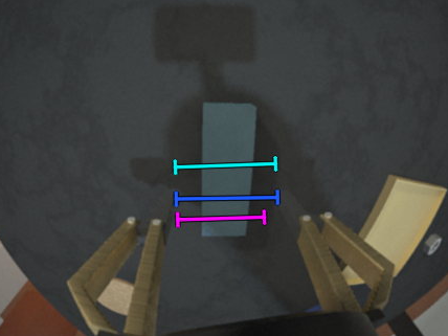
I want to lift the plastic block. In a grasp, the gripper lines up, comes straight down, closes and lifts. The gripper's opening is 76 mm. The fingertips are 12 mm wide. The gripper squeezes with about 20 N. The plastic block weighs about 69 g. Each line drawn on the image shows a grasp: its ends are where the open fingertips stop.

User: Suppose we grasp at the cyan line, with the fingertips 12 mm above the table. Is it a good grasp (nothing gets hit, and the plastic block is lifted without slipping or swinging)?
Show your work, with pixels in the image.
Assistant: Open fingertips: (175, 167) and (275, 163)
Way in: clear.
The fingers overlap it by 8 mm from their tips.
Width at the pads: 35 mm
Once gripped, the pads press on it head-on.
Weight: about 69 g
Center of mass: (226, 174), 7 mm horizontally from the middle of where it's gripped
The pads can hold that.
Answer: Yes.
